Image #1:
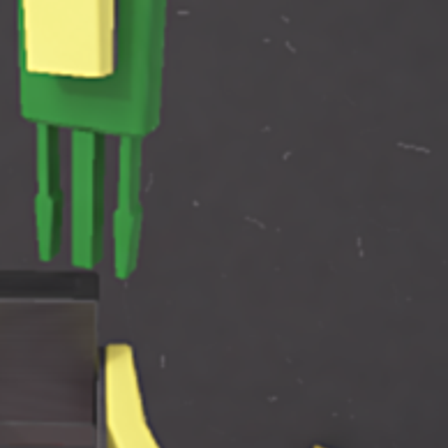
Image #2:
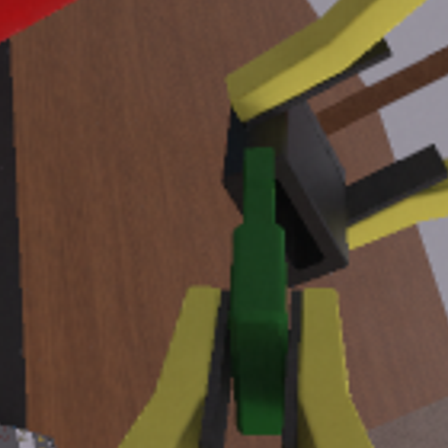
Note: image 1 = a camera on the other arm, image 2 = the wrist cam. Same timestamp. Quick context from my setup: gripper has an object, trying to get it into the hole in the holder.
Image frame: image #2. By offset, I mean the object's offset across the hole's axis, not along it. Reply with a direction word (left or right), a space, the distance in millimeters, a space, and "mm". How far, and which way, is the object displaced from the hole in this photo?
left 5.2 mm
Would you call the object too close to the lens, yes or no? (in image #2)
Yes
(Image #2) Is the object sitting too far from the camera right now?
No
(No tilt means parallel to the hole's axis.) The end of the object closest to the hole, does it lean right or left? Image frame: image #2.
It leans left.
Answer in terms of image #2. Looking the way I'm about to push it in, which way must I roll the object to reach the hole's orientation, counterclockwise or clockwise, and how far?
Counterclockwise, 25°.
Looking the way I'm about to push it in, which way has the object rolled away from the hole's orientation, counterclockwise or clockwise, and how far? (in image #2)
Clockwise, 25°.
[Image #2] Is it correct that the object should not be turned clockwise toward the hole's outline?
Yes
